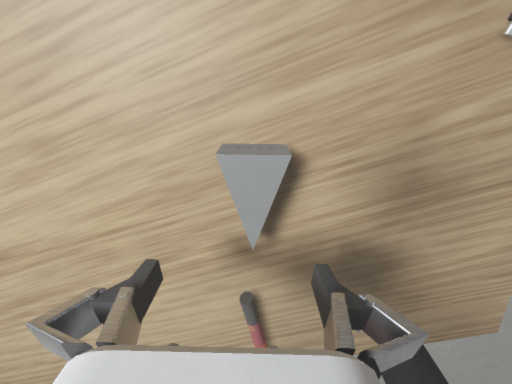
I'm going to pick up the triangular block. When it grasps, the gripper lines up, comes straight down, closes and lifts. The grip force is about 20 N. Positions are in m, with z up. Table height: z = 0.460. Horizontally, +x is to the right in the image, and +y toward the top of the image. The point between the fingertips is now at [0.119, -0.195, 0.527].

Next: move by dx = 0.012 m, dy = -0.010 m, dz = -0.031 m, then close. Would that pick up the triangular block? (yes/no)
no
